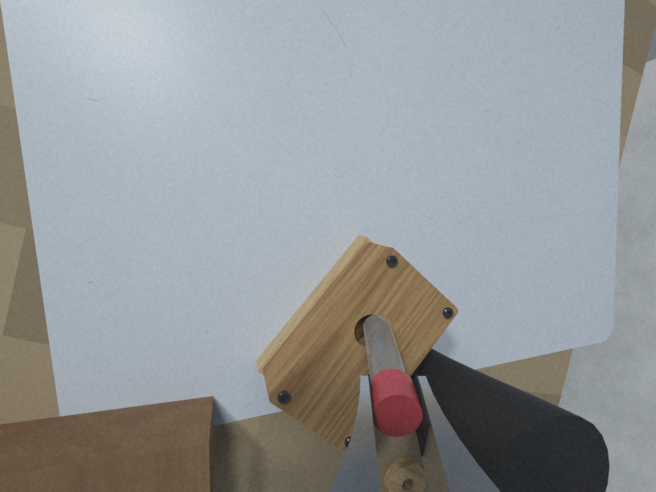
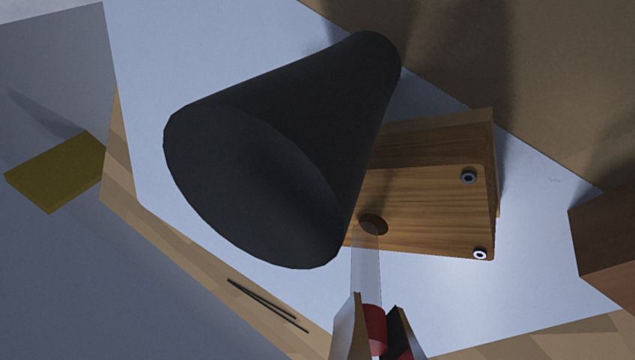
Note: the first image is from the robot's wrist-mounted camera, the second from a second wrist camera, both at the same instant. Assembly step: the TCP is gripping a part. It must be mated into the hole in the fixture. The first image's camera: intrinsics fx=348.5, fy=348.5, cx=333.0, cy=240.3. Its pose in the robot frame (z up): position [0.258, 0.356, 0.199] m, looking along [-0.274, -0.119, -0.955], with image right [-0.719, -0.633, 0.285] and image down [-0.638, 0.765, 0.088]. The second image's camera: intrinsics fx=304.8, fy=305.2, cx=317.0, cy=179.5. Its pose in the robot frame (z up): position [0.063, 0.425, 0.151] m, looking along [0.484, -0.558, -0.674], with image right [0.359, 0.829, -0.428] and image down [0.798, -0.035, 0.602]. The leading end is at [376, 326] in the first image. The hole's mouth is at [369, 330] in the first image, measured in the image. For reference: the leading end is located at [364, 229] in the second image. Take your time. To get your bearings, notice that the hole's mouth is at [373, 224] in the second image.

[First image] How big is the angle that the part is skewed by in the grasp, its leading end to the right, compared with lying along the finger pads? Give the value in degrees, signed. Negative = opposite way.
0

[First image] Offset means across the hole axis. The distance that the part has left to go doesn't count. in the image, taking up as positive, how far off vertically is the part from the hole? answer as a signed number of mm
+3 mm

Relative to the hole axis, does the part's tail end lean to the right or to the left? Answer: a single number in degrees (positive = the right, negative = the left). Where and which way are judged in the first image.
-17

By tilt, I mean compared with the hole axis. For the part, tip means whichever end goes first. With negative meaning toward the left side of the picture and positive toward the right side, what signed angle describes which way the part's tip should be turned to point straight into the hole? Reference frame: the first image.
-17°

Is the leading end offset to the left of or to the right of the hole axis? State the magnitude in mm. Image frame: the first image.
2 mm right

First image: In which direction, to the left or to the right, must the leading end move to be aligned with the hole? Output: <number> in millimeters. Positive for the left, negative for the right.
2

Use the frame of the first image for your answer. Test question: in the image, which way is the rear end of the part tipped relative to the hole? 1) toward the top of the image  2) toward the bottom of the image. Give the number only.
2

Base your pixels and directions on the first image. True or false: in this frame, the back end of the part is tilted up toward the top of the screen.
False
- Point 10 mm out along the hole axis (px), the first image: [377, 337]
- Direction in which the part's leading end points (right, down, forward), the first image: [0.01, -0.26, 0.97]
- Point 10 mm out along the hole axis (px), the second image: [367, 238]
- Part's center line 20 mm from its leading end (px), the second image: [365, 261]
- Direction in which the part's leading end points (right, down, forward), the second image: [0.11, -0.64, 0.76]
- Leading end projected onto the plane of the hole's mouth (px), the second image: [366, 225]
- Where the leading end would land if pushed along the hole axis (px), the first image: [373, 323]

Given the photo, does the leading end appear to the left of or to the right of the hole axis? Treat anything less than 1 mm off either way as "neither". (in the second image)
Left
